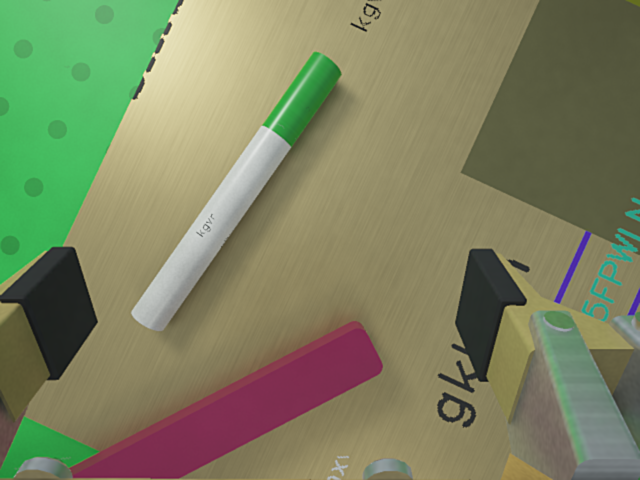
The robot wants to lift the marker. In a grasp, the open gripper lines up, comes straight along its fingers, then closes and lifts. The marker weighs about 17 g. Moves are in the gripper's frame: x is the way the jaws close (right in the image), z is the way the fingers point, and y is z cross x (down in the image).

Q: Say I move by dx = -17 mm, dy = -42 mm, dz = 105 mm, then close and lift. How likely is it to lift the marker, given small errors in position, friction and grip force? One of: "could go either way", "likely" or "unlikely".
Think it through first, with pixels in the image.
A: Open fingertips: (140, 42) and (359, 43)
Their height above the table: 33 mm
Way in: clear.
Between the pads: nothing. They close 14 mm short of it.
Answer: unlikely

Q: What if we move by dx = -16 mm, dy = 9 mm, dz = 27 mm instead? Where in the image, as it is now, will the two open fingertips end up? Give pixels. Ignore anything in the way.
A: (84, 256) and (376, 258)

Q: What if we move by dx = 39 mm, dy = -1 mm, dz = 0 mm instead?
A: (256, 284) and (629, 286)
